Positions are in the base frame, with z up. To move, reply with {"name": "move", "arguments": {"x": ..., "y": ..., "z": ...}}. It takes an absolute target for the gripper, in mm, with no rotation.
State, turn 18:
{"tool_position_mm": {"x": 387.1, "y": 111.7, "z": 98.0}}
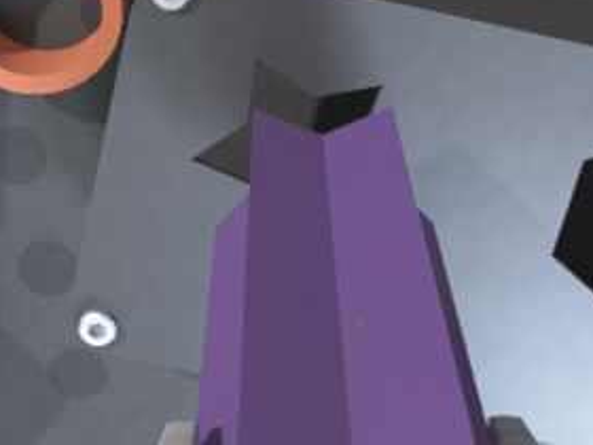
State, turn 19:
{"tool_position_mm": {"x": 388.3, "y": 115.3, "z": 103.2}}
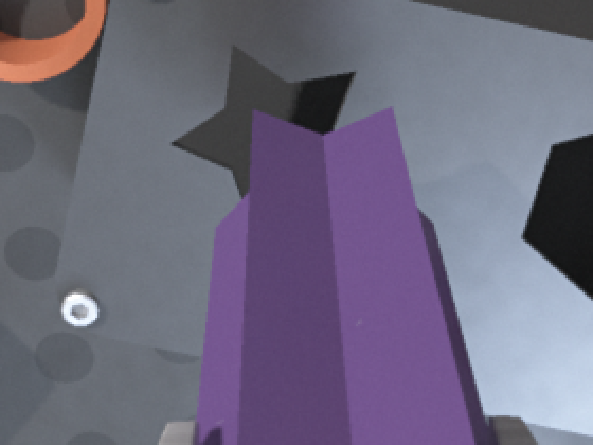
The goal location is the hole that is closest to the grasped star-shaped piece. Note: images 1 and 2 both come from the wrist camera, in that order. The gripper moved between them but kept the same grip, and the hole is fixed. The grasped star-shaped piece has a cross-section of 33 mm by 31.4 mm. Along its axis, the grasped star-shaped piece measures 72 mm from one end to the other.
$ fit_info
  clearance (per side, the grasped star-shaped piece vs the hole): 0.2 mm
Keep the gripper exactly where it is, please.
{"name": "move", "arguments": {"x": 388.3, "y": 115.3, "z": 103.2}}
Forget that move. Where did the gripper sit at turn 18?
{"x": 387.1, "y": 111.7, "z": 98.0}
